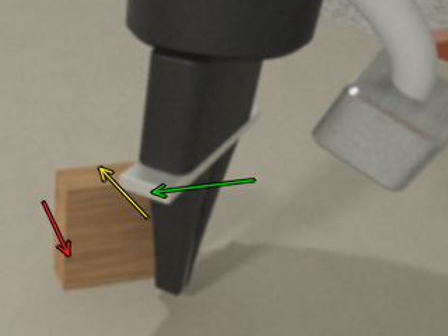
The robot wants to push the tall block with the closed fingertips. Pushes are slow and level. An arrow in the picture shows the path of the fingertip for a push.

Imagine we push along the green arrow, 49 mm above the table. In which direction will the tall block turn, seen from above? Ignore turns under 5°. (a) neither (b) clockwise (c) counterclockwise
a

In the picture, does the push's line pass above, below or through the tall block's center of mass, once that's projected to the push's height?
Through it

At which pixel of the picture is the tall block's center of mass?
(112, 225)

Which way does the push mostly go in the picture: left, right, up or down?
left
